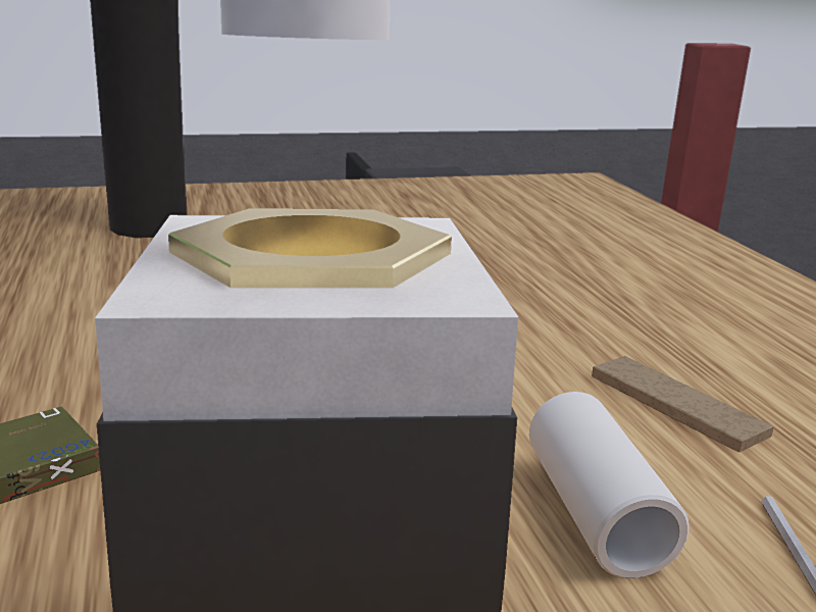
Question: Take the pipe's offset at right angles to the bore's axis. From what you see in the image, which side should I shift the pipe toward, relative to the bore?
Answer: The right
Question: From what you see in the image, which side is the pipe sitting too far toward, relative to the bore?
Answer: The left
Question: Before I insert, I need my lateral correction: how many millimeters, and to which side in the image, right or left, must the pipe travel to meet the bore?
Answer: 1.3 mm, right
